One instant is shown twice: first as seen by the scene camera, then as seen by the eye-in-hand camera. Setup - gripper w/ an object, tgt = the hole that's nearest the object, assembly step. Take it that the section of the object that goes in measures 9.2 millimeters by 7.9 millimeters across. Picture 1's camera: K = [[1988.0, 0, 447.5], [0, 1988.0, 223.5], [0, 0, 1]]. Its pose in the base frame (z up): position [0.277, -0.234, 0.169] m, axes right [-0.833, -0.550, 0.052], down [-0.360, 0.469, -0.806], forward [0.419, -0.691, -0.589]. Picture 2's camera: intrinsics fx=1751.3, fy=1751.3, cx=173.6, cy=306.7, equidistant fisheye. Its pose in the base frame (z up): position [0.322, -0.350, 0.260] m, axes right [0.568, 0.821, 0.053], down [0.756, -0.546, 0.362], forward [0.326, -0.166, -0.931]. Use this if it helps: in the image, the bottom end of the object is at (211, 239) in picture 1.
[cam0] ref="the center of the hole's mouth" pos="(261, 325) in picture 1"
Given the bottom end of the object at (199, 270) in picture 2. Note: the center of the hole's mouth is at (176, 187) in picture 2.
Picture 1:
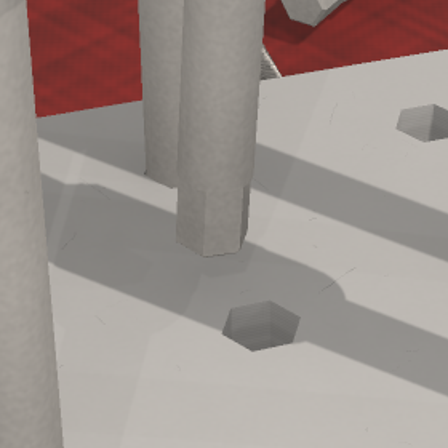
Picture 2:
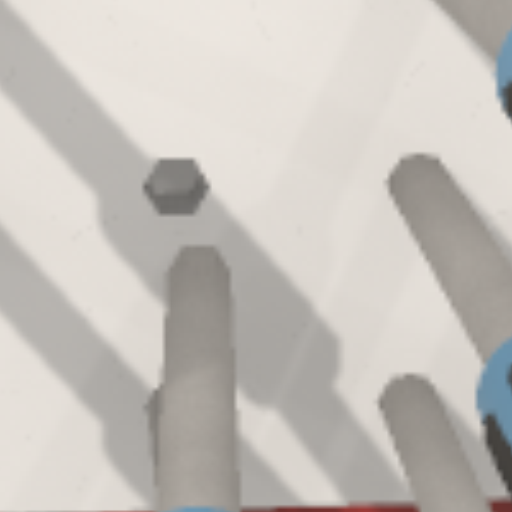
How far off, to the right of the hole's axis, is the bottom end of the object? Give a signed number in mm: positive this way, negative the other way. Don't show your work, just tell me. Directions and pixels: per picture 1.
-5.9

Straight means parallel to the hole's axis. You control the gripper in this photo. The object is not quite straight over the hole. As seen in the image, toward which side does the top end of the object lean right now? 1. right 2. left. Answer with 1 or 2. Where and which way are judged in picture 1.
1

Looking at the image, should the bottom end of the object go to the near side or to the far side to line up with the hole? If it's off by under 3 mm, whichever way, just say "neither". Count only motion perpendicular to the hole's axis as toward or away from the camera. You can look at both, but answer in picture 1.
Near side

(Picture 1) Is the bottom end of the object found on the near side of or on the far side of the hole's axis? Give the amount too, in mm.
Far side, 9.5 mm

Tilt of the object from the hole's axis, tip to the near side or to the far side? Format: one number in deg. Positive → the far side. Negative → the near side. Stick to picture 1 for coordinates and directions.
-1

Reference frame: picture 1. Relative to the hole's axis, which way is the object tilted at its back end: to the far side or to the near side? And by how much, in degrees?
Far side, 1 degree

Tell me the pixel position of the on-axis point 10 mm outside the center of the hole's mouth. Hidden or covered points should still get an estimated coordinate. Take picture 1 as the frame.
(261, 259)

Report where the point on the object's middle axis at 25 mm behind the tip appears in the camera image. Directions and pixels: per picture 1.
(221, 63)

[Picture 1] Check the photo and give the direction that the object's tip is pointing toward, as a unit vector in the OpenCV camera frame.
[-0.11, 0.82, 0.56]

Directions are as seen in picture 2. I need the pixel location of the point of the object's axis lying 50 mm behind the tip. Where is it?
(198, 417)

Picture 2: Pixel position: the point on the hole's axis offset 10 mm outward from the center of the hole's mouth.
(180, 208)

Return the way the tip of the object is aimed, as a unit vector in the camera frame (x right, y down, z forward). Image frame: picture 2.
[0.01, -0.37, 0.93]

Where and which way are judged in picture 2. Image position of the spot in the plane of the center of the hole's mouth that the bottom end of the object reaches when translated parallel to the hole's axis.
(196, 256)

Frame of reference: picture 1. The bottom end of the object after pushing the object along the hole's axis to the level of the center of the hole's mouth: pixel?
(212, 278)

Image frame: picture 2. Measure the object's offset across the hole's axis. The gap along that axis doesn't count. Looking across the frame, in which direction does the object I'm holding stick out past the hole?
To the right.
